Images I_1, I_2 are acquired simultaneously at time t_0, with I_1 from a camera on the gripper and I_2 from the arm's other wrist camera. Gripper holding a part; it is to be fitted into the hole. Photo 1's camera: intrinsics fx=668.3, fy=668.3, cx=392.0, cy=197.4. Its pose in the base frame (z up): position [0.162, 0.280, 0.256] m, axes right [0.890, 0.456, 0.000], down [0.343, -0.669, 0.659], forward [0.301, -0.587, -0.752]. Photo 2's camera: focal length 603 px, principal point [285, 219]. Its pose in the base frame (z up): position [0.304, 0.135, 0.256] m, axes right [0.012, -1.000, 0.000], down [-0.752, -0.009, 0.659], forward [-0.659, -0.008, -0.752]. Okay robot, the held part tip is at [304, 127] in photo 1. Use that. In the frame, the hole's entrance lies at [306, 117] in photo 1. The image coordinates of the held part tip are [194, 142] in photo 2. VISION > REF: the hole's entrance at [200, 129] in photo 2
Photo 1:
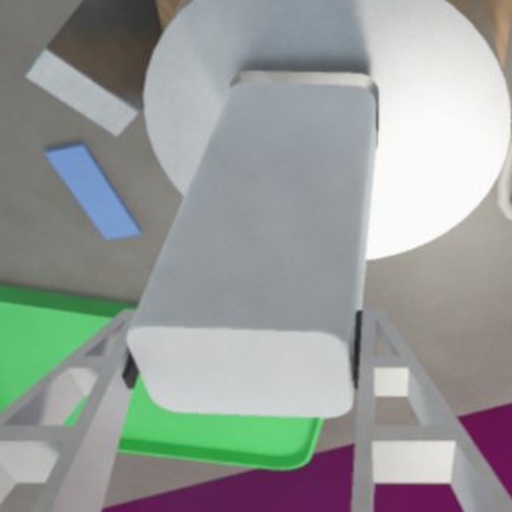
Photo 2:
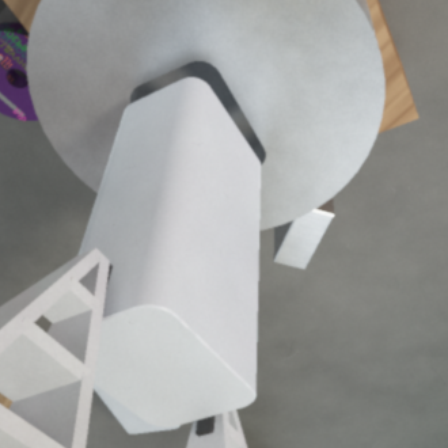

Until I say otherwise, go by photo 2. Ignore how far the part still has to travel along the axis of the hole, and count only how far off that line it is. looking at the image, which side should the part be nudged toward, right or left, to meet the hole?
right
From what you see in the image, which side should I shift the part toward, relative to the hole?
The right
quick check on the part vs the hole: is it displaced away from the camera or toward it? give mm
away from the camera, 0.8 mm
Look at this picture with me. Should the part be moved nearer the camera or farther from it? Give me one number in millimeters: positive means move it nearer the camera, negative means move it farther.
+0.8 mm
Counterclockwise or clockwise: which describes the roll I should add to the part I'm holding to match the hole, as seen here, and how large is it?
Clockwise, 2°.
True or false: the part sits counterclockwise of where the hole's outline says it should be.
True.
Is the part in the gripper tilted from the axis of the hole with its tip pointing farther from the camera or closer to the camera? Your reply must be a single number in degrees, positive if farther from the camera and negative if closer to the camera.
-2
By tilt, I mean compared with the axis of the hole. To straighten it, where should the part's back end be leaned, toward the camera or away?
It should be leaned toward the camera.
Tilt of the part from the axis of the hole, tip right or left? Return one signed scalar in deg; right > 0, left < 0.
-1
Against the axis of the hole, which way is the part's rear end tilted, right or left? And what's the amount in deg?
Right, 1°
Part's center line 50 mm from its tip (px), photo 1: [275, 244]
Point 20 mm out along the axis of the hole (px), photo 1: [299, 157]
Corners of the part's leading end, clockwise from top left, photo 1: [224, 81], [375, 84], [376, 168], [240, 165]
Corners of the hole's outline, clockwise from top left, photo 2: [121, 93], [209, 54], [272, 162], [193, 192]
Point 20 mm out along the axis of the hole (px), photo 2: [193, 164]
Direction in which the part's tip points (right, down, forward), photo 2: [-0.02, -0.69, 0.73]
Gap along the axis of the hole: 6.9 mm
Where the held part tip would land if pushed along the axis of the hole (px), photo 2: [197, 130]
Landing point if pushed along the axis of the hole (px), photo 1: [306, 114]
